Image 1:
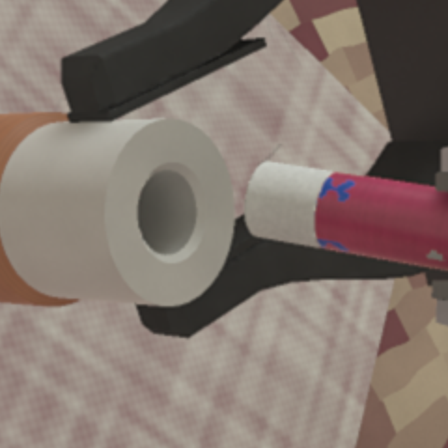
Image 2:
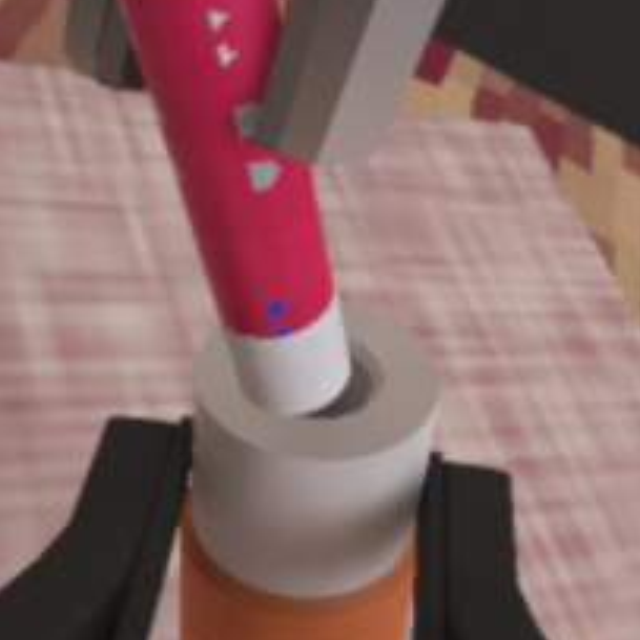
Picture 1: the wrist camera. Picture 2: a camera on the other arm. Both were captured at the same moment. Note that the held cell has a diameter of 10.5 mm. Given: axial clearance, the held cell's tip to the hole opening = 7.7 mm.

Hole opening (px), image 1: (173, 212)
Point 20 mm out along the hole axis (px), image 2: (334, 213)
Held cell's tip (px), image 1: (260, 198)
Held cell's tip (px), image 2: (295, 374)

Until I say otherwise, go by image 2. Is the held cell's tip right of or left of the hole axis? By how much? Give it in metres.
Left, 0.0022 m

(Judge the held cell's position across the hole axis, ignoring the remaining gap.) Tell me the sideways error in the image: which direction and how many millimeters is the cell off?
Left, 2.2 mm

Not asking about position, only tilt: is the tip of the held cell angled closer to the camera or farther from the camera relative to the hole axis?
Farther

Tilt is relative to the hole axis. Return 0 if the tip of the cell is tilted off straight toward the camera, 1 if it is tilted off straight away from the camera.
1
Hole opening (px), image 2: (318, 373)
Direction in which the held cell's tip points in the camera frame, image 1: [-0.90, -0.17, 0.39]
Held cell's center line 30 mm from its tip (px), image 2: (229, 116)
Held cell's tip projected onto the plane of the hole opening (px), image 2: (290, 433)
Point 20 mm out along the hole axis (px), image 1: (287, 215)

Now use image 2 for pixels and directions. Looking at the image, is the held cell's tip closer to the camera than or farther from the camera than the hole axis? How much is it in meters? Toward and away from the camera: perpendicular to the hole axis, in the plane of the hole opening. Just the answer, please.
Closer, 0.0093 m

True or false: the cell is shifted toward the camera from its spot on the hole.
True
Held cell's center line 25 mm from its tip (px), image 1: (429, 226)

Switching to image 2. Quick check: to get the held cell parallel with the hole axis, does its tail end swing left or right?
Right

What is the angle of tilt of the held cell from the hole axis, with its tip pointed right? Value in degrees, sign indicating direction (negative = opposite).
13
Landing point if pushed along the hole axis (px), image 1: (218, 198)

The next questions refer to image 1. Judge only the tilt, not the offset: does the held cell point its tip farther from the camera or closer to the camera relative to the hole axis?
Closer

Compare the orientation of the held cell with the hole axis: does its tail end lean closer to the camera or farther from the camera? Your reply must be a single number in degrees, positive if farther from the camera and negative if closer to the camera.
13
